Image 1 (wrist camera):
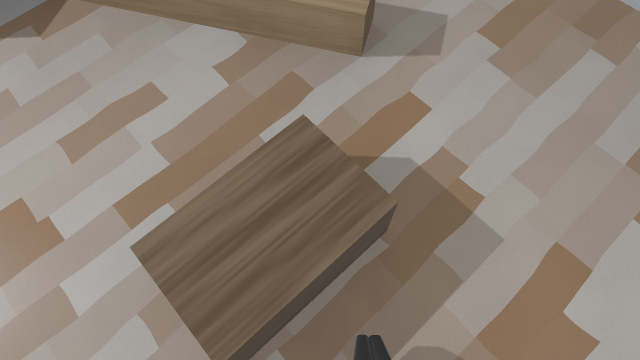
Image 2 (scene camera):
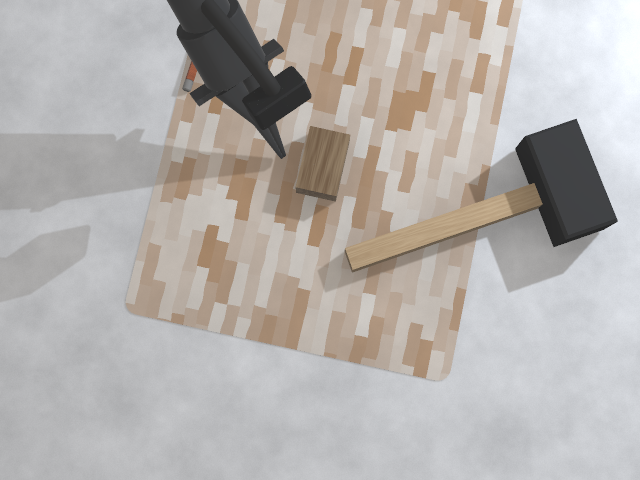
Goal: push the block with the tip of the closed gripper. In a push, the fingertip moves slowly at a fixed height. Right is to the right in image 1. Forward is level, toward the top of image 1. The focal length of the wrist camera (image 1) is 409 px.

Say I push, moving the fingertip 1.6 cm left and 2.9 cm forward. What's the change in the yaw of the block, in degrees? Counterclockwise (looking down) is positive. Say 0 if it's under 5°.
15

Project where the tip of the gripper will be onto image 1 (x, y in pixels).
[309, 245]

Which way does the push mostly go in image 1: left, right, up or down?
up

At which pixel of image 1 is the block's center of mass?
[272, 238]

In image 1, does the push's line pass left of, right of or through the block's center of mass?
Right of it
